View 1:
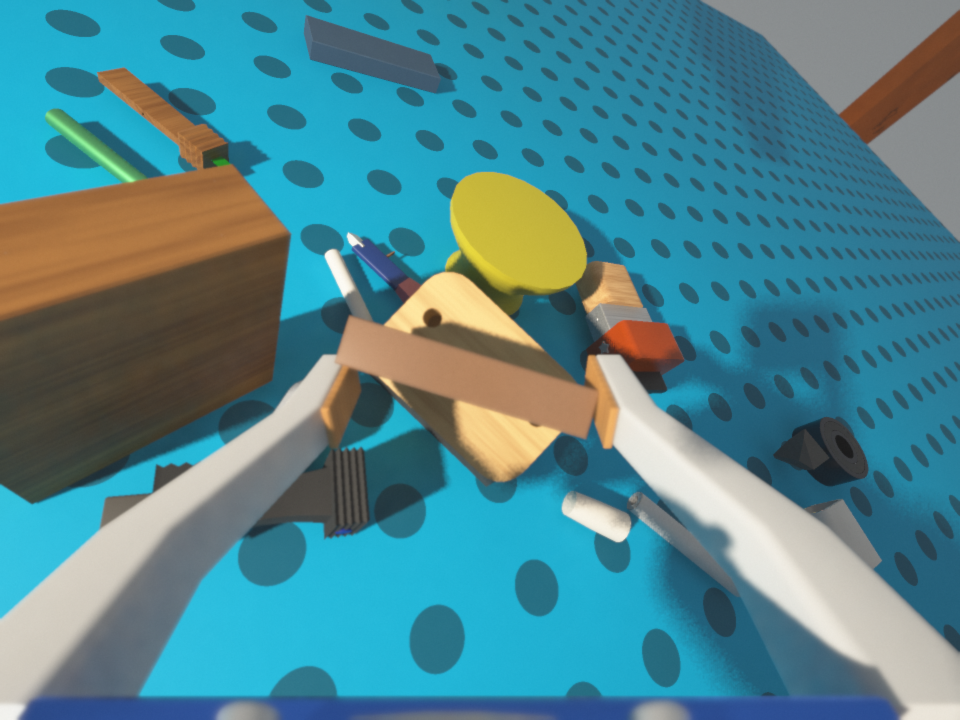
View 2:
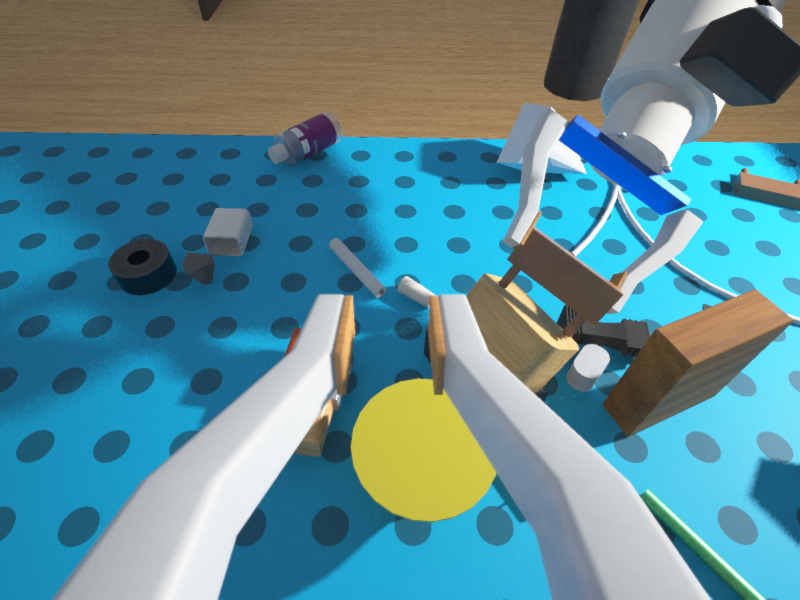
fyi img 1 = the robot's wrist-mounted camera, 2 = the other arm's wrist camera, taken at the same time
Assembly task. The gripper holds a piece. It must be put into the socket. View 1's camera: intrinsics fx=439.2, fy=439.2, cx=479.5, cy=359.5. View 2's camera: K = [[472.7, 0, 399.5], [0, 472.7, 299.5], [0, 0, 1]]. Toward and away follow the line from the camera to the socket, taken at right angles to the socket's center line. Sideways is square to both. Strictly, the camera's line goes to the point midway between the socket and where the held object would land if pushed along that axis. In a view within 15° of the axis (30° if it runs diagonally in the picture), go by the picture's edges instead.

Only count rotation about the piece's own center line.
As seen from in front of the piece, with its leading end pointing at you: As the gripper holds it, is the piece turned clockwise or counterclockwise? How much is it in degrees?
Counterclockwise, 17°
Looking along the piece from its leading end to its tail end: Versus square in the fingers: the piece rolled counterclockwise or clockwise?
Counterclockwise
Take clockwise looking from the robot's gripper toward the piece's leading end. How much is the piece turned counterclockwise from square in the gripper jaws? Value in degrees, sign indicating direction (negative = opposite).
-17
